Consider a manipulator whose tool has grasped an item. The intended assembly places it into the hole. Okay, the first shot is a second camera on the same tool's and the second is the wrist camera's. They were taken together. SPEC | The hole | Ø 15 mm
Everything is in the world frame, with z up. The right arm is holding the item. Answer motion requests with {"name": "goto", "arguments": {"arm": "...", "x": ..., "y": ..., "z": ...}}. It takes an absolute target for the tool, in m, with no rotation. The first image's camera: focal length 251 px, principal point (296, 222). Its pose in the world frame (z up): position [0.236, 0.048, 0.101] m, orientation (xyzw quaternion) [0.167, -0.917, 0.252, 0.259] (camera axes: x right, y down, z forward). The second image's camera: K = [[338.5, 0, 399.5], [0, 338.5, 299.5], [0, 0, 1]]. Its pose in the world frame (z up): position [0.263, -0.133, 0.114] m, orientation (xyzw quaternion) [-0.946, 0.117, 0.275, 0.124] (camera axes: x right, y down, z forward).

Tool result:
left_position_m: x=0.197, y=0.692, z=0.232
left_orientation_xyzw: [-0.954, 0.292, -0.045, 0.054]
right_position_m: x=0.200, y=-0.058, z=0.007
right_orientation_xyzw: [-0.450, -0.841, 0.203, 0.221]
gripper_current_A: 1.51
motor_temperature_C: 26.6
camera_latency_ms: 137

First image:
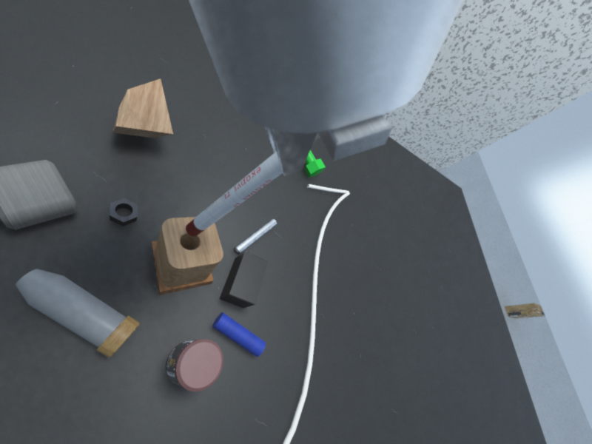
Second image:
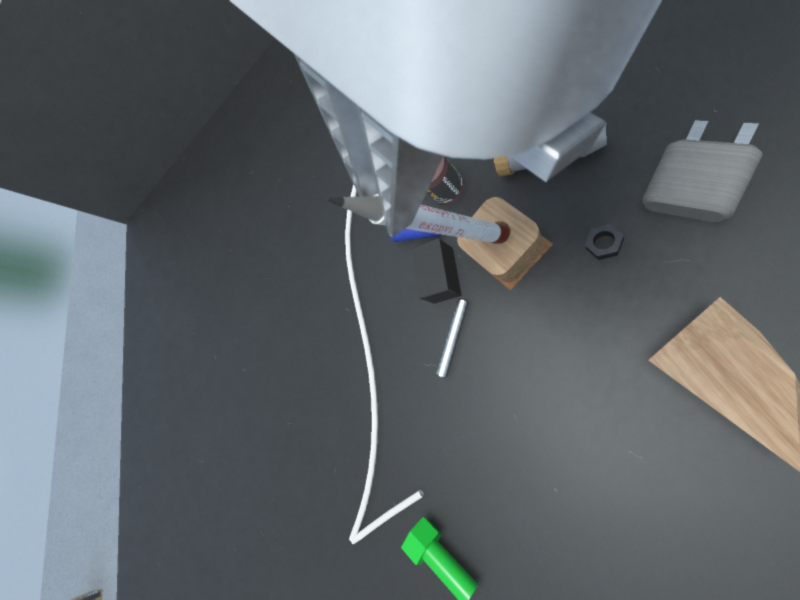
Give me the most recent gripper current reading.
1.51 A
